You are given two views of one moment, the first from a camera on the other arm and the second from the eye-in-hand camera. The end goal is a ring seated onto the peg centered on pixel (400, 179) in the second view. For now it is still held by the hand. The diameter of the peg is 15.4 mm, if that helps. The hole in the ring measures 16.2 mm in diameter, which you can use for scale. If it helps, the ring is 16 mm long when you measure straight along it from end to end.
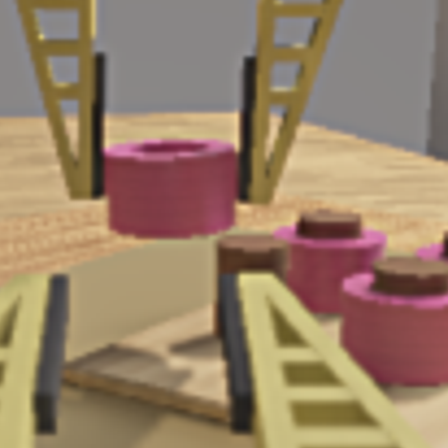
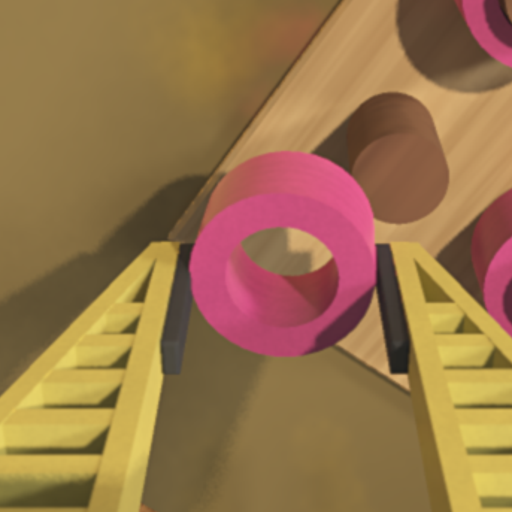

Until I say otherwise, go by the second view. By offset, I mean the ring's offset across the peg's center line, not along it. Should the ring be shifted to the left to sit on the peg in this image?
No
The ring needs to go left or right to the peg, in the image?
Right
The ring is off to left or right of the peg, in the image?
Left
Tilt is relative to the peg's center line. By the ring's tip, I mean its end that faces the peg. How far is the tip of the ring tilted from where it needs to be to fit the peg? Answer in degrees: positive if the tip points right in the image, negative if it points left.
+3°
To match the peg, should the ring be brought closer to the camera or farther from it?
Closer
